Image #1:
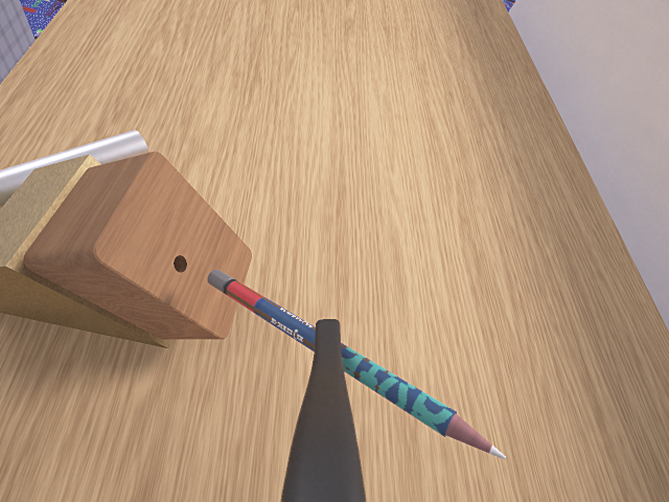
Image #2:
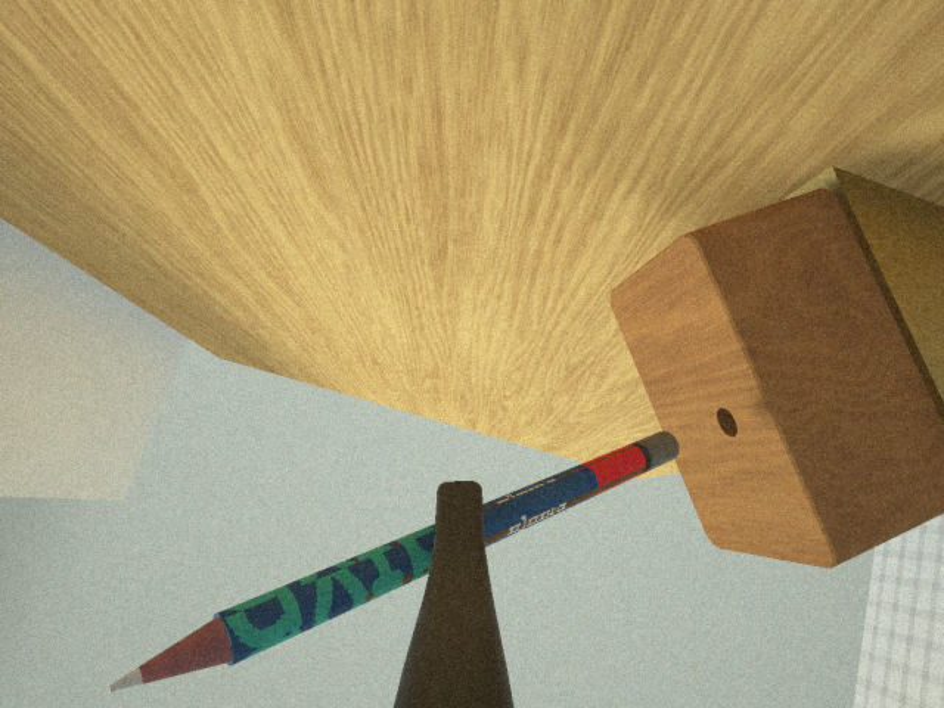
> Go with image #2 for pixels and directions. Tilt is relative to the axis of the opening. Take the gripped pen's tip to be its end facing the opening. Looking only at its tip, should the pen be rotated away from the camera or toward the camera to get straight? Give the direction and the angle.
Toward the camera, 28°

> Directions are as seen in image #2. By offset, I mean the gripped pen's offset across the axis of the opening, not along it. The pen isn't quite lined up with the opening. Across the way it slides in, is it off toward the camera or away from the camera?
toward

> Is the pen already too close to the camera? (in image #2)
Yes
